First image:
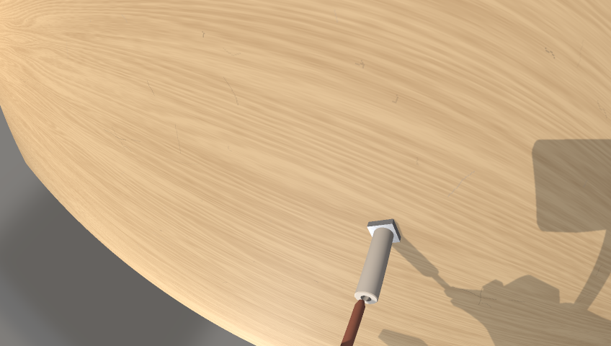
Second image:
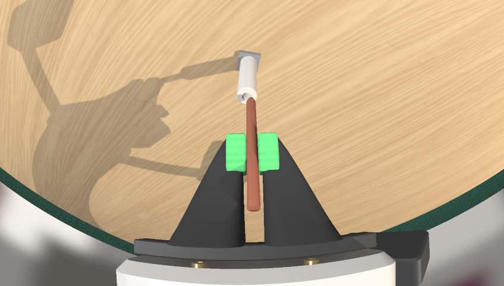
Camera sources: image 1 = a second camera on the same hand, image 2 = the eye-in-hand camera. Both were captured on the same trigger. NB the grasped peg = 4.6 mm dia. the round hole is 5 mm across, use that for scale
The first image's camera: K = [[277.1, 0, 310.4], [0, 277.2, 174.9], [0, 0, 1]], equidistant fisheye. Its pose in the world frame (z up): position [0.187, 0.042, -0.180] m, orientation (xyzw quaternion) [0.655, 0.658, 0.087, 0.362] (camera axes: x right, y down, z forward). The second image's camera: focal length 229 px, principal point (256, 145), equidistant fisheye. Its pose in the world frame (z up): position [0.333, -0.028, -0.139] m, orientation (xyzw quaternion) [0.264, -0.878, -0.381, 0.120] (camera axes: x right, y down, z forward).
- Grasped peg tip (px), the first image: (361, 300)
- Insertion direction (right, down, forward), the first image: [0.36, -0.59, 0.72]
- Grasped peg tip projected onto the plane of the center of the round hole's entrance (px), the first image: (363, 296)
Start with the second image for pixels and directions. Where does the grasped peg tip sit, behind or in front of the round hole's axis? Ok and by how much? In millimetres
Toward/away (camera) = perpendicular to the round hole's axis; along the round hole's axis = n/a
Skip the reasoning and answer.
In front, 0.2 mm
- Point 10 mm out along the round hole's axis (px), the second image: (246, 108)
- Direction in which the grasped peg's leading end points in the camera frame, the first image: [0.36, -0.56, 0.74]
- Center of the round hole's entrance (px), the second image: (246, 96)
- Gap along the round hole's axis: 2.4 mm
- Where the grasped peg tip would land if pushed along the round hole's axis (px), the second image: (251, 96)
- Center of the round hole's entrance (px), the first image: (365, 298)
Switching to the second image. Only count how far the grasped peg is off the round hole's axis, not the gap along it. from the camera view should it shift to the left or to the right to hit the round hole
to the left
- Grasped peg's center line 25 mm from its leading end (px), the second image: (251, 133)
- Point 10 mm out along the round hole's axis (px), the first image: (359, 318)
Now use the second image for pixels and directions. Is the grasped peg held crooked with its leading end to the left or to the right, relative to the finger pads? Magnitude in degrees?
0 deg
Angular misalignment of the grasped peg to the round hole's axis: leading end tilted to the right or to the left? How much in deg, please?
Left, 1 deg
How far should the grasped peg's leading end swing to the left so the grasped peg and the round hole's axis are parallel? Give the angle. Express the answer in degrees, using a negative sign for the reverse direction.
-1
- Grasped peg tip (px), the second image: (250, 99)
